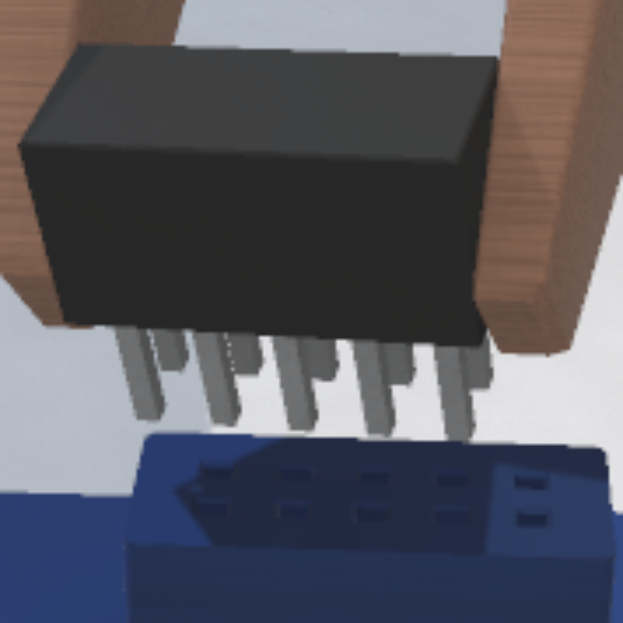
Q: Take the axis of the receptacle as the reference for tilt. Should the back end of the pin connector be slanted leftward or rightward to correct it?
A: It should be slanted rightward.
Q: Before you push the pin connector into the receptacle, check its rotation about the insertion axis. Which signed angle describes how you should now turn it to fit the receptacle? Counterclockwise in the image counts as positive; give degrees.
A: +13°
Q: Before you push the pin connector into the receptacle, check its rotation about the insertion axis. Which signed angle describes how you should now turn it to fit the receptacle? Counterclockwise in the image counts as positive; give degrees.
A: +13°
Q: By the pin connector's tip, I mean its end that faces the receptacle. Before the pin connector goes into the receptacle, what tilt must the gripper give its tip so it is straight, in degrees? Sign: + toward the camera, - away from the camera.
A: +12°
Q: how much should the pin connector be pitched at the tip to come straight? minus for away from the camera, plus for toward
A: +12°
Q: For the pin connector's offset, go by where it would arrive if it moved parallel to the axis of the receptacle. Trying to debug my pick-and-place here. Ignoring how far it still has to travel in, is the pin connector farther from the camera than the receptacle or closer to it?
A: Farther
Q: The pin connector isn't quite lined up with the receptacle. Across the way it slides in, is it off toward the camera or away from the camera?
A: away
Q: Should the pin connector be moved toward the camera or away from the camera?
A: toward the camera
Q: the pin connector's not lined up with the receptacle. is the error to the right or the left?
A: to the left
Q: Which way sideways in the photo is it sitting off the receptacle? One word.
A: left
